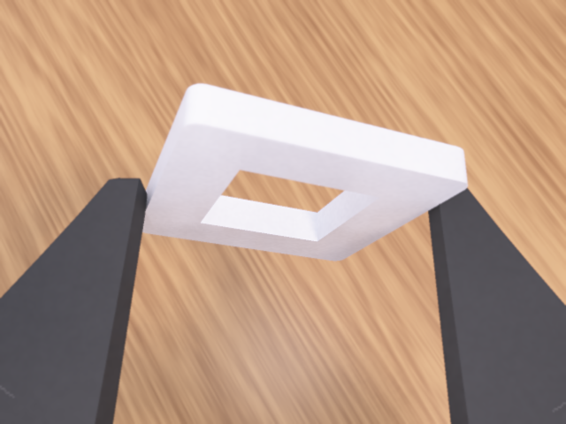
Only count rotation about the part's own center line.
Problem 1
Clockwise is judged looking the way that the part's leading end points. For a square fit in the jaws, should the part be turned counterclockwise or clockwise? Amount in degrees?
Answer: 22° counterclockwise
